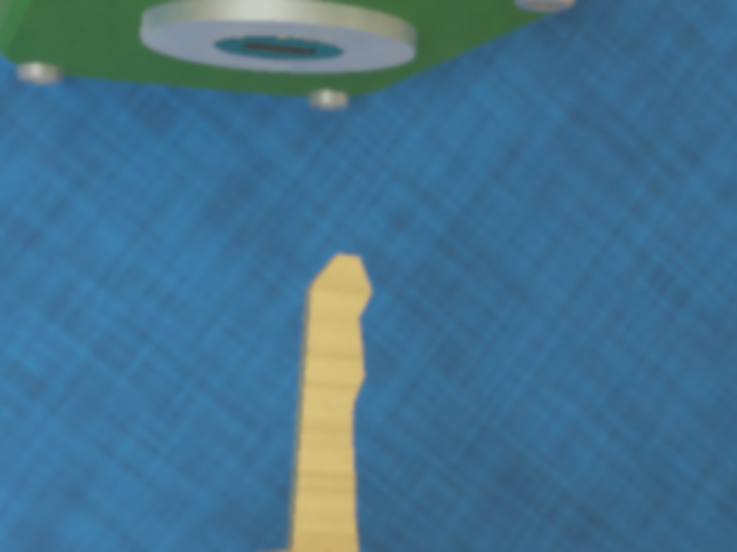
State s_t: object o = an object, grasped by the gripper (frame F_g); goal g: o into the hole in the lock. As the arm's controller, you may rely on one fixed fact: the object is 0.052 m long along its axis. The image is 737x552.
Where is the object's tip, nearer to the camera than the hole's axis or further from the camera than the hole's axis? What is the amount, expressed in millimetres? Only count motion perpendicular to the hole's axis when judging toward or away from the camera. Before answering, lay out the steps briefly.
Tip at [344, 257], hole at [279, 48]
Gap along the axis ≈ 19.4 mm
Pushed straight in, it lands at [353, 43]
Its miss has a component of 8.6 px nearer to the camera
Scale that way ≈ 2.04 px/mm
Offset = 8.6 / 2.04 = 4.2 mm
Final answer: 4.2 mm nearer
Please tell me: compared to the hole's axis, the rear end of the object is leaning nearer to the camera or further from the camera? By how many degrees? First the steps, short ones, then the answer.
If it were straight, the object would be seen about 87° from end-on
It's seen about 82° from end-on
Its rear end leans 87 - 82 = 5° nearer to the camera, so its tip points further from the camera
Final answer: 5° nearer
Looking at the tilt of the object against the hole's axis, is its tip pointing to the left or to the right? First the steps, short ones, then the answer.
Tip at [344, 257]
20 mm back along its center line: [329, 480]
If it were straight, that would be at [336, 479]
The difference has a component of 7.7 px to the left
At about 11.23 px/mm, that's 7.7 / 11.23 = 0.7 mm
Its rear end leans asin(0.7 / 20) = 2° that way, so its tip points to the right
Final answer: Right
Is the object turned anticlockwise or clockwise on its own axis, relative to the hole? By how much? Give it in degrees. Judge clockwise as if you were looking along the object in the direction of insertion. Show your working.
Across its tip, its midline runs from [334, 256] to [354, 258]
Matched to the hole, that would run from [335, 256] to [354, 258]
So it's rolled about 2° anticlockwise
Final answer: 2° anticlockwise
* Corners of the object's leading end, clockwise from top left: [331, 257], [338, 254], [358, 256], [351, 260]
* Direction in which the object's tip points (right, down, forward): [0.06, -0.99, 0.11]
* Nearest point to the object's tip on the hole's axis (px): [271, 256]
